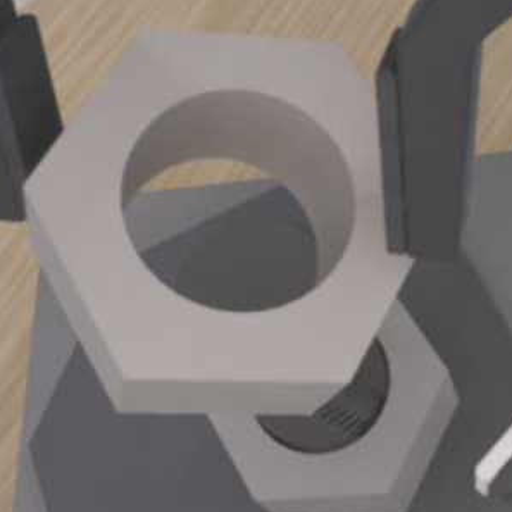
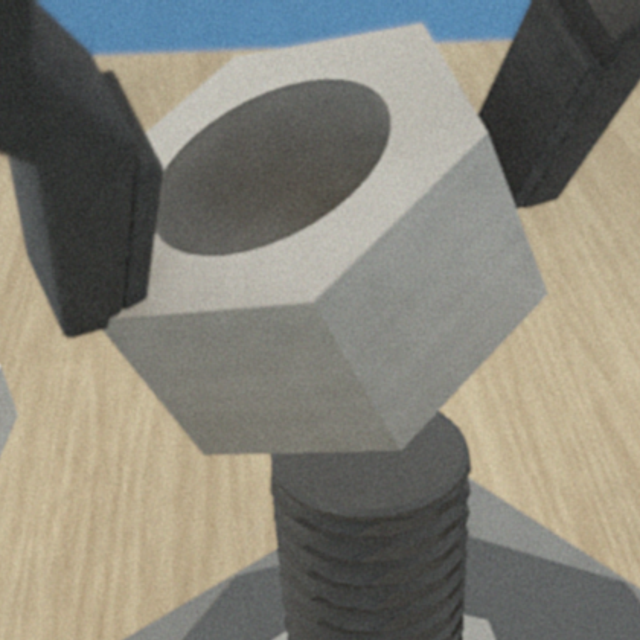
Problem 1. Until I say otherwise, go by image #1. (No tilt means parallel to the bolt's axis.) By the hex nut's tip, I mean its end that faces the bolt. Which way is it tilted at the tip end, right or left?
left
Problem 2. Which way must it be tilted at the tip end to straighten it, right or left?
right
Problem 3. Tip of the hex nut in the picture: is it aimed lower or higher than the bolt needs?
higher
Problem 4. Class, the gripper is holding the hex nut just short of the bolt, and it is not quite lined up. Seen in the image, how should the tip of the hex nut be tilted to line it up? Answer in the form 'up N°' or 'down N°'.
down 5°
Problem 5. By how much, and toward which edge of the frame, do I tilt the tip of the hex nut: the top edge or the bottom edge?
5° toward the bottom edge
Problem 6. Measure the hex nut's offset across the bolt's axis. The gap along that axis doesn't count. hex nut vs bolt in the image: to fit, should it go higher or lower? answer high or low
high
